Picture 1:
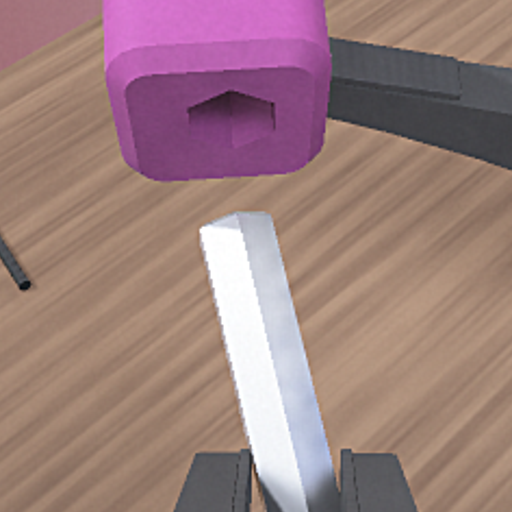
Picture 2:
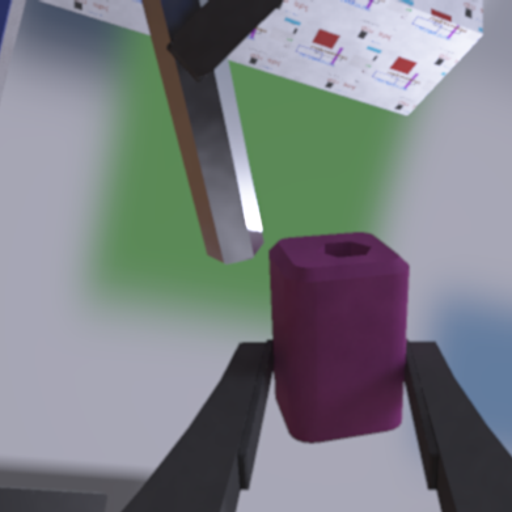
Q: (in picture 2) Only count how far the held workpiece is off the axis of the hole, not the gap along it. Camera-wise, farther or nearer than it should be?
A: Nearer

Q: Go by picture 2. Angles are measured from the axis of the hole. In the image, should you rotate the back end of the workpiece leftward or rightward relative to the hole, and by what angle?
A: Rightward, 7.2°

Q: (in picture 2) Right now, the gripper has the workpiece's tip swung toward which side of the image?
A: Right

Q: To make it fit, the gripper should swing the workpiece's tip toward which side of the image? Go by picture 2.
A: Left

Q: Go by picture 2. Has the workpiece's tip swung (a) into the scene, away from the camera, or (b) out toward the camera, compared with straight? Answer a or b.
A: a

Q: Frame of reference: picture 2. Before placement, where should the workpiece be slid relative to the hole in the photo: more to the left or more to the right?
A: It should be slid more to the right.
